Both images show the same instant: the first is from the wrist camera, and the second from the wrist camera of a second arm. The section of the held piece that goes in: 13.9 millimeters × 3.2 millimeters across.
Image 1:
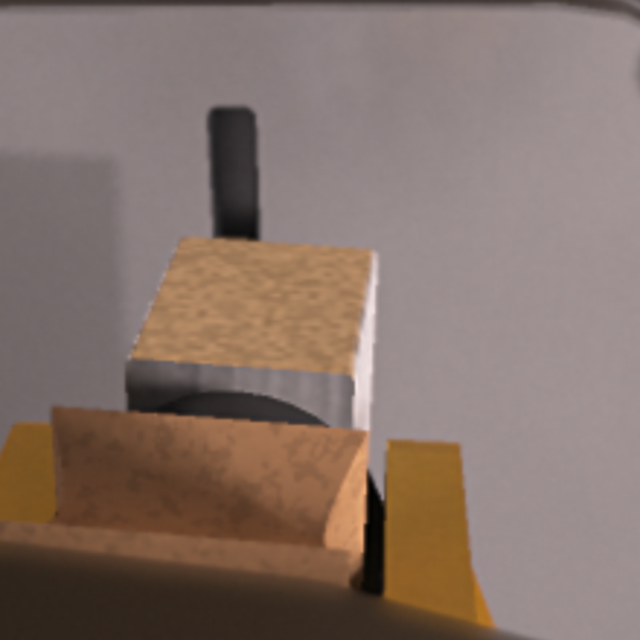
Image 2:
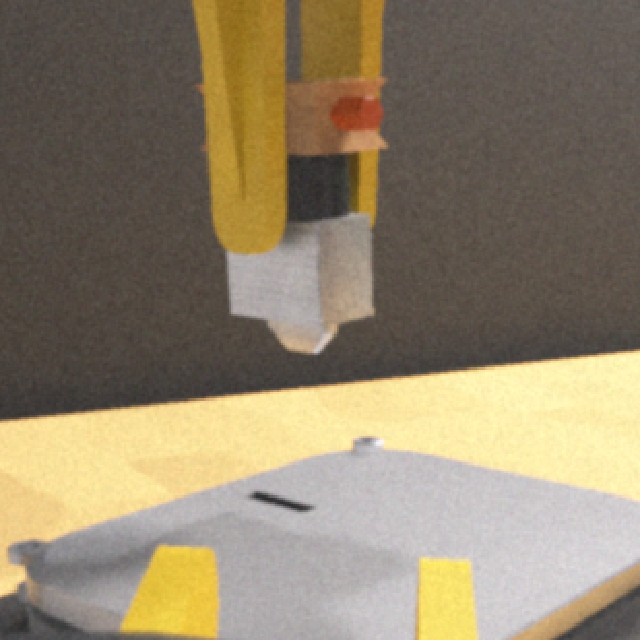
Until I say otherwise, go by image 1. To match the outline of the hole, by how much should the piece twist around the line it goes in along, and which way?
Anticlockwise, 2°.
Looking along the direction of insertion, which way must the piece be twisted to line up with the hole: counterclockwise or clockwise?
counterclockwise
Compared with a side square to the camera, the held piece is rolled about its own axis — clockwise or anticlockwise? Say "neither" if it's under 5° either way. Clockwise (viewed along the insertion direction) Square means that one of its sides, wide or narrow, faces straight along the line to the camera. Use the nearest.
Anticlockwise
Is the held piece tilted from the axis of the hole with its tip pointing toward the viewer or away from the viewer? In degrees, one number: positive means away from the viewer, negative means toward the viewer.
-1
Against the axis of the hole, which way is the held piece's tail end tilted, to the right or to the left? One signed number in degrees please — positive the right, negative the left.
-3
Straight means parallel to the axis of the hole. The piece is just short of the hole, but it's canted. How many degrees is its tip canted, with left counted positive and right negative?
-3°
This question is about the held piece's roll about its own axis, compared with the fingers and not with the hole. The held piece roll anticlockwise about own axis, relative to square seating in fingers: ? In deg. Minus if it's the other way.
0
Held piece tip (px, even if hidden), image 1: [286, 346]
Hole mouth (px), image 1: [234, 190]
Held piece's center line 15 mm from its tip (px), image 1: [256, 460]
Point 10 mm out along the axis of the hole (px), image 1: [223, 241]
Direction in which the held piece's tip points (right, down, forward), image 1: [0.12, -0.50, 0.86]
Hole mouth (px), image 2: [279, 501]
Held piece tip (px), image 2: [302, 350]
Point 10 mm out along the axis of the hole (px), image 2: [278, 446]
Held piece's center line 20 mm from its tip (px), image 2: [296, 231]
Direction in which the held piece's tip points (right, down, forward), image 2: [0.03, 0.92, 0.38]
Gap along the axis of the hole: 26 mm
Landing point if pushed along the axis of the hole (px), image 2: [304, 494]
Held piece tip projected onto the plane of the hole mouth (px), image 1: [305, 198]
